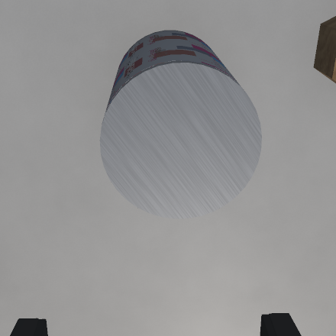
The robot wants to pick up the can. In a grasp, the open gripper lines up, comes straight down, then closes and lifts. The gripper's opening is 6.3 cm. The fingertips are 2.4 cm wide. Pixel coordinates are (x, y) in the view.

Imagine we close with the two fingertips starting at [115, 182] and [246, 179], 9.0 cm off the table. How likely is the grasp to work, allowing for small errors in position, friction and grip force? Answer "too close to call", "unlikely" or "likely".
too close to call
